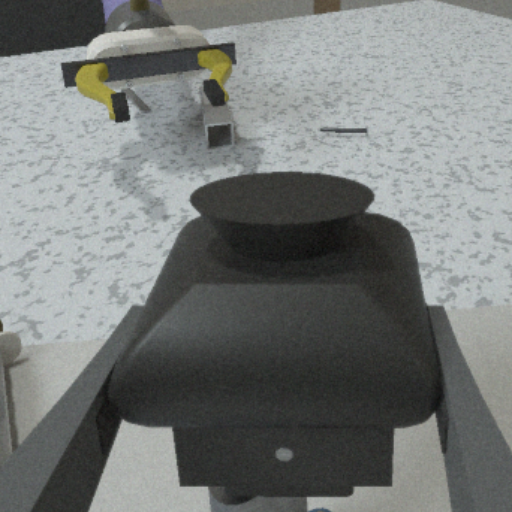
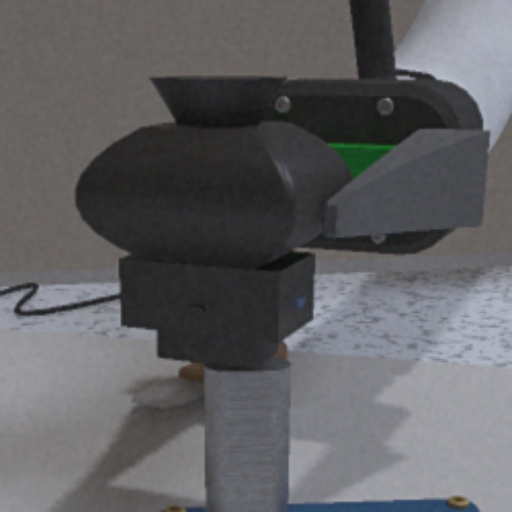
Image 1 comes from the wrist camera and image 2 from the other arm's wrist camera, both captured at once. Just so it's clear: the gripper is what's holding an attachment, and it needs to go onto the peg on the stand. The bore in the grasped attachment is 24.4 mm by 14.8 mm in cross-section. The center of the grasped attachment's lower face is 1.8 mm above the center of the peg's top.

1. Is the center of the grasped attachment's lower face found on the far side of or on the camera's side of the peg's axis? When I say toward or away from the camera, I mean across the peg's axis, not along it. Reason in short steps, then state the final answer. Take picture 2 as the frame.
Picture 2: leading end at (218, 354), peg at (247, 364)
Picture 1: leading end at (292, 456), peg at (257, 464)
Let g be the gap along the axis, d the offset away from picture 2's camera, and s the offset to the right in picture 2
s ≈ -7.8 mm
In picture 2 it looks 2.4 mm out along the axis: 0.96 g + 0.28 d = 2.4
In picture 1 it looks 0.3 mm out along the axis: 0.6 g - 0.78 d - 0.15 s = 0.3
Solving: g = 1.8 mm, d = 2.5 mm
Answer: far side
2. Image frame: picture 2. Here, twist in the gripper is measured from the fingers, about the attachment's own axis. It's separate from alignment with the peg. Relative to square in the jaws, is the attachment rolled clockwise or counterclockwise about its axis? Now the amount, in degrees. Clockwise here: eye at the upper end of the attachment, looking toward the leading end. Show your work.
Across its leading end, its midline runs from (170, 349) to (267, 360)
Square in the fingers, that would run from (170, 349) to (267, 360)
So it's rolled about 0°
Answer: 0 degrees
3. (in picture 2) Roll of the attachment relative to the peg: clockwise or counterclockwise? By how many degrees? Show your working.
Across its leading end, its midline runs from (170, 349) to (267, 360)
Matched to the peg, that would run from (165, 356) to (271, 353)
So it's rolled about 28° clockwise
Answer: 28 degrees clockwise
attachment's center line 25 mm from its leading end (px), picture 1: (289, 373)
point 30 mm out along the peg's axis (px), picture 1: (250, 364)
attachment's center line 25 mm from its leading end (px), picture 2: (217, 260)
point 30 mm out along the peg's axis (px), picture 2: (248, 250)
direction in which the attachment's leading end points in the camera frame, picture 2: [0.01, 0.93, 0.38]
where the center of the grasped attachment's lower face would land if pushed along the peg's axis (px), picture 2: (218, 361)
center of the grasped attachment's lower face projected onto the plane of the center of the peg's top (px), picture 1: (293, 462)
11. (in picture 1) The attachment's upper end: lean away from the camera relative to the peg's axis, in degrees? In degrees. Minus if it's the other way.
0
